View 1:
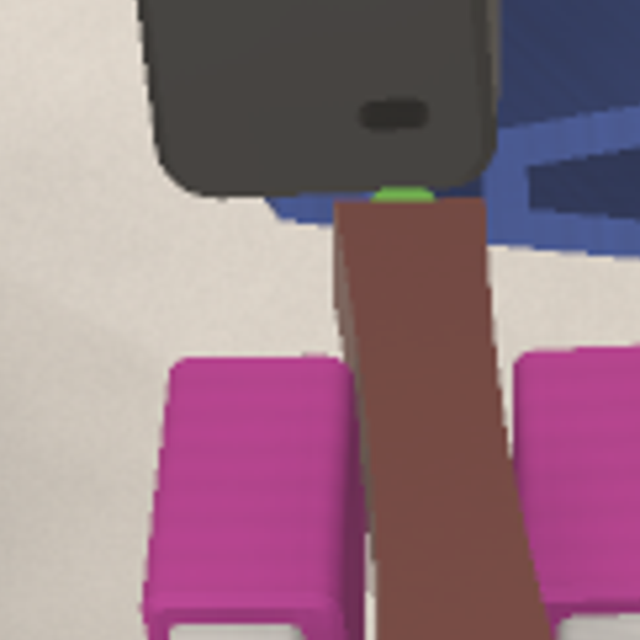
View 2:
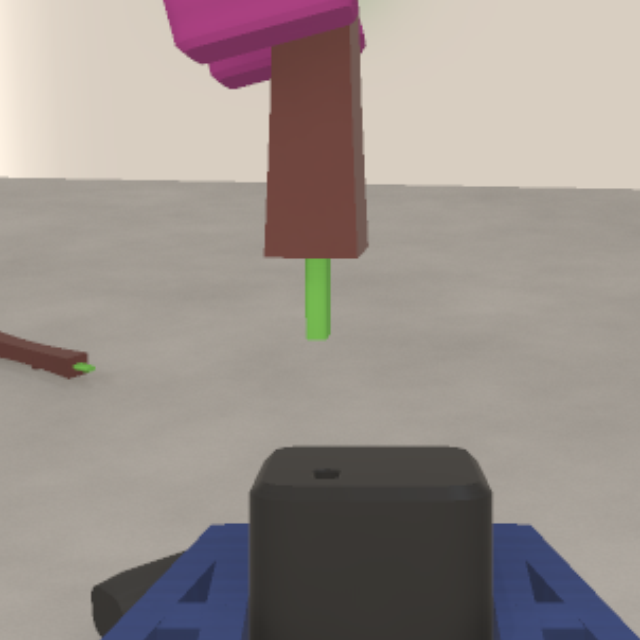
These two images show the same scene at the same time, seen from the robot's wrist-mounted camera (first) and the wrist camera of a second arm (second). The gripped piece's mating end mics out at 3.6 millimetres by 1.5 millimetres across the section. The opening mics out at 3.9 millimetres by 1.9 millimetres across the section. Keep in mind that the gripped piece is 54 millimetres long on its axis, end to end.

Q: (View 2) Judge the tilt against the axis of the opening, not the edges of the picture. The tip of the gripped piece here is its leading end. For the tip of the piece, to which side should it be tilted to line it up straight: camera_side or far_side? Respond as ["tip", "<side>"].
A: ["tip", "camera_side"]
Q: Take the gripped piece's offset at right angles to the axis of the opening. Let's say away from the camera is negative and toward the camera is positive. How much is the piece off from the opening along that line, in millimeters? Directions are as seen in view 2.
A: +1 mm
